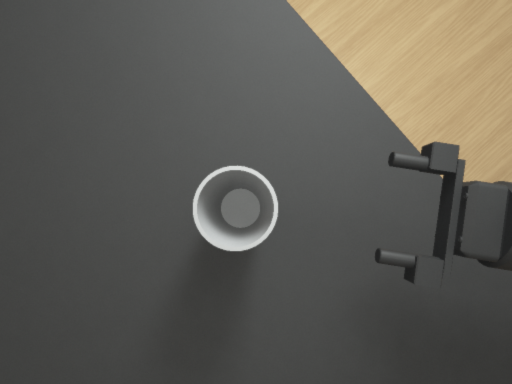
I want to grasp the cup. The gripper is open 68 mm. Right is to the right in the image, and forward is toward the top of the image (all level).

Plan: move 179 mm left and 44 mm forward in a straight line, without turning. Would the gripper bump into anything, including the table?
Yes.
